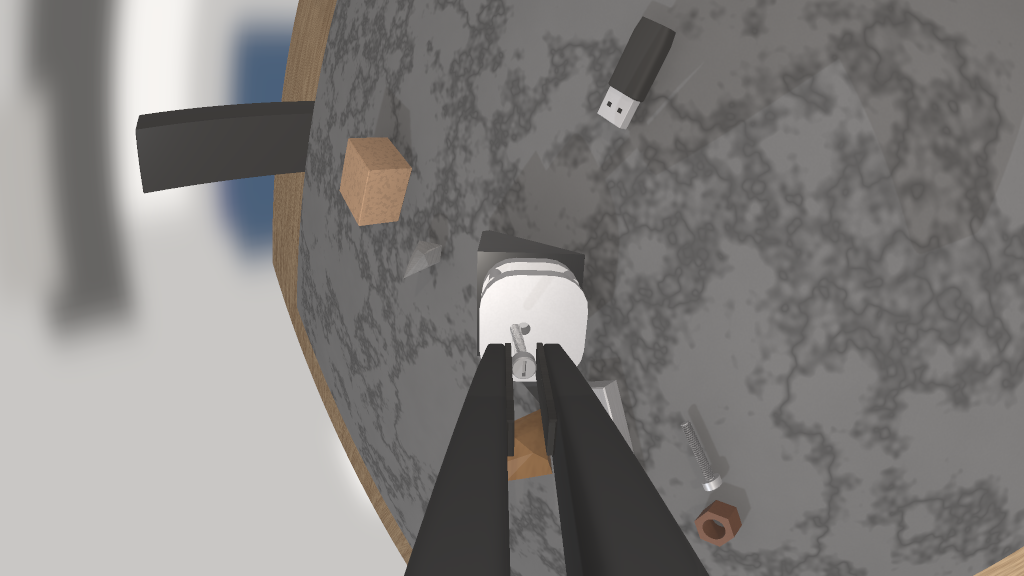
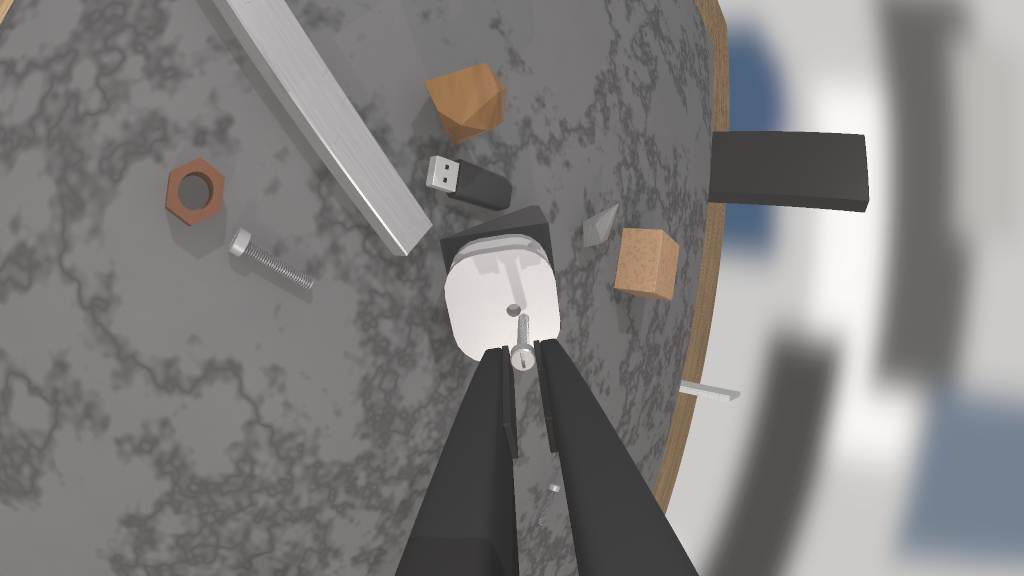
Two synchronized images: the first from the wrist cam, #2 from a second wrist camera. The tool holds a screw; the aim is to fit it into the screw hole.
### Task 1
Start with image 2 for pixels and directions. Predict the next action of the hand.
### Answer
Swing the screw's back end 3° right, pivoting on its tip. Shift the screw 3.3 mm left and 1.7 mm towards the camera. Then slide it straight in.

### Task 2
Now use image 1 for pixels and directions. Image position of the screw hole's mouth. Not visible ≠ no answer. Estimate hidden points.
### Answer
(523,328)

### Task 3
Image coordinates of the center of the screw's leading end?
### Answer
(515,328)

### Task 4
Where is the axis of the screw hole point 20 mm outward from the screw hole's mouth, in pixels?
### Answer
(526,353)

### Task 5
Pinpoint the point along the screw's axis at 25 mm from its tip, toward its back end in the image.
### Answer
(522,361)

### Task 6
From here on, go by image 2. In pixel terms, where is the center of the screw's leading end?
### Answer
(523,318)

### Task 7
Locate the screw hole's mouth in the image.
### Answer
(513,310)

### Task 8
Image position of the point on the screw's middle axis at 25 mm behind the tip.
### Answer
(523,353)

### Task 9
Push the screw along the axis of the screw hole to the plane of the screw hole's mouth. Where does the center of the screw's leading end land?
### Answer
(523,313)

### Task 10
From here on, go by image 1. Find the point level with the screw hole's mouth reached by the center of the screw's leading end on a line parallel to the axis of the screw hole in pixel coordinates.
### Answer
(514,324)
